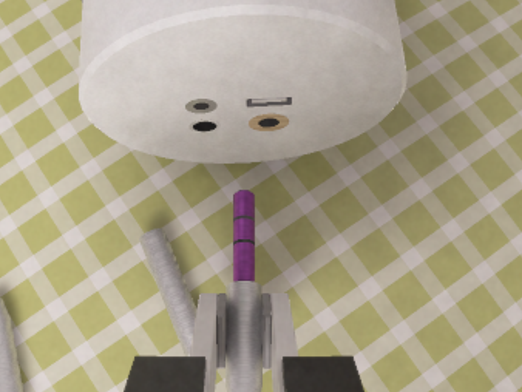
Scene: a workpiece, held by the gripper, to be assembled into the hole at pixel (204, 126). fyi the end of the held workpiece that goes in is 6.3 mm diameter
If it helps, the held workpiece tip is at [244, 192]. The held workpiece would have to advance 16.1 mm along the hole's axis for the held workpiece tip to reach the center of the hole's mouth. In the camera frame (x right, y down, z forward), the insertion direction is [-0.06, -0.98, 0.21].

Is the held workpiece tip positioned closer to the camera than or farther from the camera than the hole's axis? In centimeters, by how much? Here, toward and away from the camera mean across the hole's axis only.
Farther, 1.39 cm

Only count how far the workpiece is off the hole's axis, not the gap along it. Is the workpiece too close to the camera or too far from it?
Too far

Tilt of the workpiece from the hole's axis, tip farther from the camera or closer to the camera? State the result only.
Farther

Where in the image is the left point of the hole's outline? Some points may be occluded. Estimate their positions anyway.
[192, 127]

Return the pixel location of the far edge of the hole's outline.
[205, 131]

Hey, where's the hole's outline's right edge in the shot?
[216, 125]

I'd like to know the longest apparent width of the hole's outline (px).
24 px

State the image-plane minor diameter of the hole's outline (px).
10 px

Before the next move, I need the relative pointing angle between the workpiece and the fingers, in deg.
51 deg

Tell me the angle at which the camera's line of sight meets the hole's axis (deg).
64 deg

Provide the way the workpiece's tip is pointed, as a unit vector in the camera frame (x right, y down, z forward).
[0.00, -0.94, 0.33]

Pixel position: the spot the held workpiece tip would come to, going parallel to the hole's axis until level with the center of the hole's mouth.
[241, 144]

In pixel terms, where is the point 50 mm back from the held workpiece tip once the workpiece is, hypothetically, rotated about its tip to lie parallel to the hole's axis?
[253, 359]

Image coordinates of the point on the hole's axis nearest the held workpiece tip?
[206, 177]
